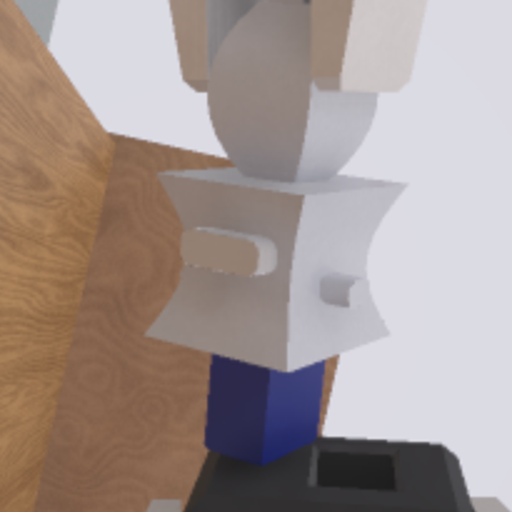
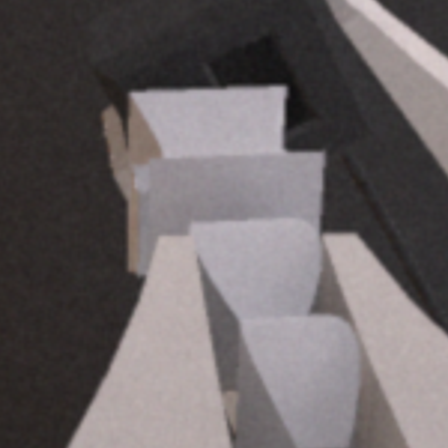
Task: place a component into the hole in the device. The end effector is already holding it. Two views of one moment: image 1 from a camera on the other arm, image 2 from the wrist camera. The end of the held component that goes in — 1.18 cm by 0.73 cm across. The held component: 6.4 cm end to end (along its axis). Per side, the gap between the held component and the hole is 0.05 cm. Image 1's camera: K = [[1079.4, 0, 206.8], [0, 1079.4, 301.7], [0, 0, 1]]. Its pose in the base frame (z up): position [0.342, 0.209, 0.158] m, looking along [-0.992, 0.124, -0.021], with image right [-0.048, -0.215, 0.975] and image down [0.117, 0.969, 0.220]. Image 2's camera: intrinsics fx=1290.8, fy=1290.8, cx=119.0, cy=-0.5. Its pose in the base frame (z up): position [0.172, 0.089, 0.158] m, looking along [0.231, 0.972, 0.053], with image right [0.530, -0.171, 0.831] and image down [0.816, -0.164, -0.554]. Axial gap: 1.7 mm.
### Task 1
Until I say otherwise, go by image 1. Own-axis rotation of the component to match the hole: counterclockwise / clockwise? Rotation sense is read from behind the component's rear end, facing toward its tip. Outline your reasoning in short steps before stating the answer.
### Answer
Across its tip, its midline runs from (235, 436) to (288, 453)
Matched to the hole, that would run from (230, 440) to (293, 448)
So it's rolled about 27° clockwise
Answer: counterclockwise
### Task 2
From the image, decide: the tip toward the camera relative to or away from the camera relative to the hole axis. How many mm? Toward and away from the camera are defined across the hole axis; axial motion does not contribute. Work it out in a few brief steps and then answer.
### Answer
Image 1: tip at (261, 444), hole at (355, 465)
Image 2: tip at (187, 135), hole at (261, 93)
Let g be the gap along the axis, d the offset away from image 1's camera, and s the offset to the right in image 1
s ≈ -10.3 mm
In image 1 it looks 1.6 mm out along the axis: 0.95 g + 0.32 d + 0.01 s = 1.6
In image 2 it looks 1.6 mm out along the axis: 0.42 g - 0.9 d - 0.12 s = 1.6
Solving: g = 1.7 mm, d = 0.4 mm
Answer: away, 0.4 mm
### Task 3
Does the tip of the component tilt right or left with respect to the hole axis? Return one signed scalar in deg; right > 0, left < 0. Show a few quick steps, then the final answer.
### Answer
Tip at (261, 444)
30 mm back along its center line: (287, 171)
If it were straight, that would be at (270, 169)
The difference has a component of 17.2 px right
At about 9.62 px/mm, that's 17.2 / 9.62 = 1.8 mm
Its rear end leans asin(1.8 / 30) = 3° that way, so its tip points left
Answer: -3
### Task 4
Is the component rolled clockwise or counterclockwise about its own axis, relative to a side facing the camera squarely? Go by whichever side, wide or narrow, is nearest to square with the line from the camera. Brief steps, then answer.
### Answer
Across its tip, its midline runs from (235, 436) to (288, 453)
Square to the camera, that would run from (230, 441) to (293, 447)
So it's rolled about 31° clockwise
Answer: clockwise
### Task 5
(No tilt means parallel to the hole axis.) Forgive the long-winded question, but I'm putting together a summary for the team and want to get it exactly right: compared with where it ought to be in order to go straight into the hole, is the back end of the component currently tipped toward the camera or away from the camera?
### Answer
Toward
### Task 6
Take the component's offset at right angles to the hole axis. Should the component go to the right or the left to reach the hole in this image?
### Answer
The right
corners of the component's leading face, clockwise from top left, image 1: (206, 448), (262, 425), (314, 440), (261, 466)
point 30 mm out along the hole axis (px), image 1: (369, 189)
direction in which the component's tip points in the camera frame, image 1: [-0.08, 0.97, 0.22]
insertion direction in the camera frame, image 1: [-0.02, 0.98, 0.18]
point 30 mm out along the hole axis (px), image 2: (306, 210)
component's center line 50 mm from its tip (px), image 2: (280, 378)
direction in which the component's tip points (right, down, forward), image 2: [-0.11, -0.32, 0.94]
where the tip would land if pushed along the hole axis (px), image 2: (186, 129)
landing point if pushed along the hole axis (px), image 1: (261, 459)
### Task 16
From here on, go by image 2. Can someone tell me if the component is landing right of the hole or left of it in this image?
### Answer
It's landing left of it.
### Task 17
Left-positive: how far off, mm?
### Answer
10.2 mm
